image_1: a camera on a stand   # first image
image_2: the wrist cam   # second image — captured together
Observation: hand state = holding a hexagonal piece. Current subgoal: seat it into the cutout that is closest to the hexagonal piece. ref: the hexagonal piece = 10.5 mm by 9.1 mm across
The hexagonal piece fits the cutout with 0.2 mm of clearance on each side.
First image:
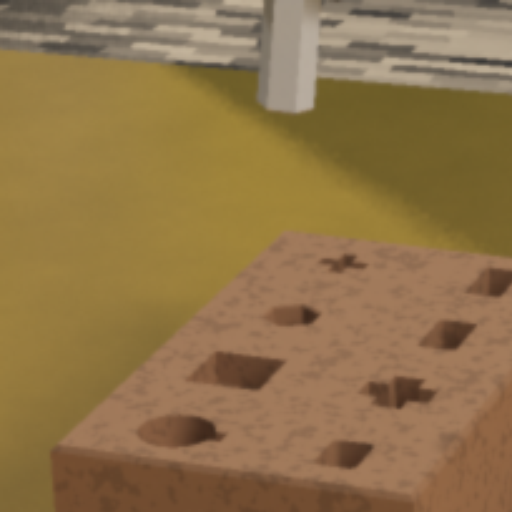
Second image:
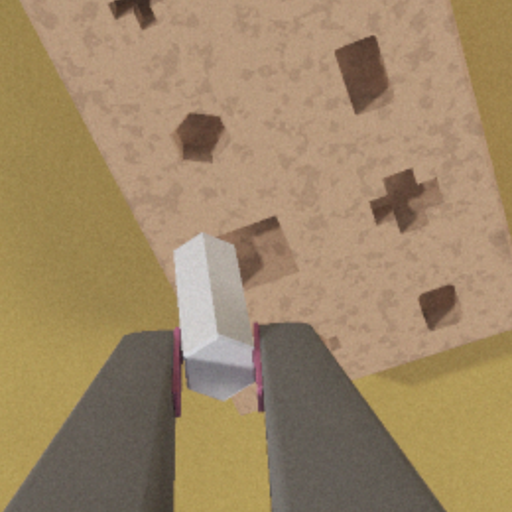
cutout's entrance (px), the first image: (291, 315)
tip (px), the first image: (285, 106)
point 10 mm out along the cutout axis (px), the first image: (289, 266)
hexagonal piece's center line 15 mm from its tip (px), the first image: (290, 27)
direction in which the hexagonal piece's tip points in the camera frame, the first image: [-0.11, 0.90, 0.41]
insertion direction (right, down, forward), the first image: [-0.02, 0.88, 0.47]
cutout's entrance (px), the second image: (201, 139)
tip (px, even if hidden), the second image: (205, 262)
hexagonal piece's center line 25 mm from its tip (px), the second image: (217, 351)
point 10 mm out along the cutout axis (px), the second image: (202, 165)
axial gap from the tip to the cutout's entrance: 41.4 mm
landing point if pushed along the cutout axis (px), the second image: (200, 136)
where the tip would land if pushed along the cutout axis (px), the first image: (293, 313)
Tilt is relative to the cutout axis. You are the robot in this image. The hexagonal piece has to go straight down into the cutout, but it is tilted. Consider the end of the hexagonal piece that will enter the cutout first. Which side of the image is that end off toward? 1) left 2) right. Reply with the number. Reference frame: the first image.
1
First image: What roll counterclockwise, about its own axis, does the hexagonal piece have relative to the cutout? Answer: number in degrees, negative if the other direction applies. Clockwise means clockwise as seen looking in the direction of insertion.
-18
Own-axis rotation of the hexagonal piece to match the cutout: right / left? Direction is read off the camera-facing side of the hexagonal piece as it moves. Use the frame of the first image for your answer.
right
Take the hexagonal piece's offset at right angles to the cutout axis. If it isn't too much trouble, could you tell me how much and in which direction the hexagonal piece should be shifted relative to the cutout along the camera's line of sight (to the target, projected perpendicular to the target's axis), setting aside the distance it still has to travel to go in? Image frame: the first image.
0.6 mm toward the camera
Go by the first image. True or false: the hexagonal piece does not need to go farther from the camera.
True
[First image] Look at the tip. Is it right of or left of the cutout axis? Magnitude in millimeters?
right, 0.3 mm
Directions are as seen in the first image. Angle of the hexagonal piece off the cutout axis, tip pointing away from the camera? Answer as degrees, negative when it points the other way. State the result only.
-2
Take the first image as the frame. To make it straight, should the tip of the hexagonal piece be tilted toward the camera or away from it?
The tip should be tilted 2° away from the camera.
